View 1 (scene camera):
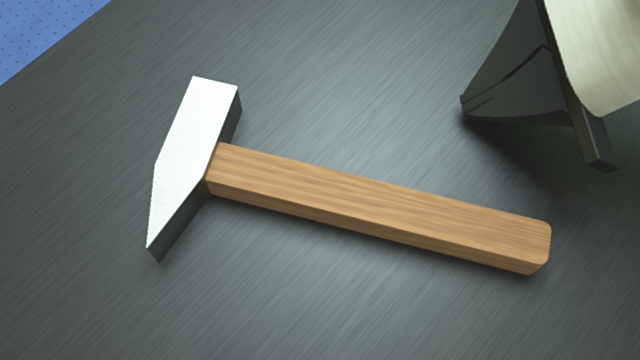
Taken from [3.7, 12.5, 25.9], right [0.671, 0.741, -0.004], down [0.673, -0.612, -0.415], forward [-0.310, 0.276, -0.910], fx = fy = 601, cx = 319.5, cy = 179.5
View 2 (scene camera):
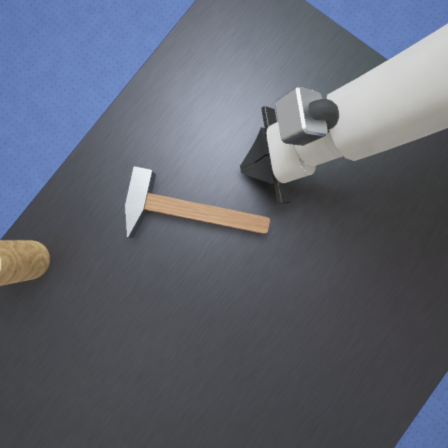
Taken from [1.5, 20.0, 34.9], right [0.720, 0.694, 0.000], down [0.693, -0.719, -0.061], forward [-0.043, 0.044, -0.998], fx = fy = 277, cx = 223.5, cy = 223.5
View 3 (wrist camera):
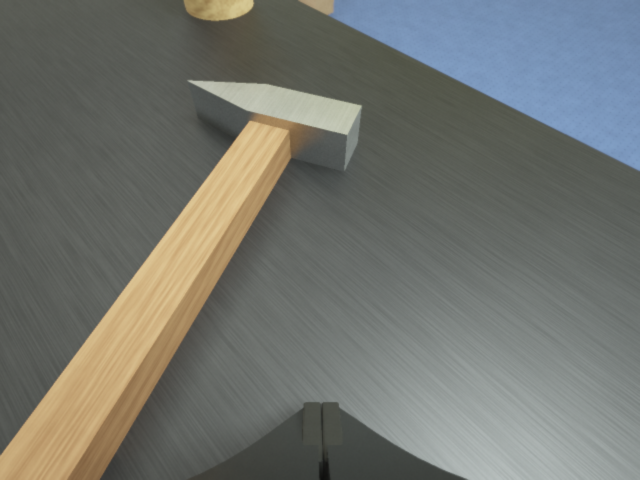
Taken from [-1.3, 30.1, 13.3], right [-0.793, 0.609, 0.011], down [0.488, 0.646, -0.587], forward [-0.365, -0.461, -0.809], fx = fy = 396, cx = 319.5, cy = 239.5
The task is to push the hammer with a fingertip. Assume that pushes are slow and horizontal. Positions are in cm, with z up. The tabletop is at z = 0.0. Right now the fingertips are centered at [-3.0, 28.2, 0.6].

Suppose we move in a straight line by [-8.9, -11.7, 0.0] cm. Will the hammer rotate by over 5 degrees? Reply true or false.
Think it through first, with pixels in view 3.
The push goes from [321, 418] to [319, 112].
In view 3, it goes mostly up.
The center of mass is at [277, 134]. Projected to the push's height, it's at [277, 142].
The push's line passes right of the center of mass.
Pushing up, right of the center of mass, turns it counterclockwise.
Answer: true
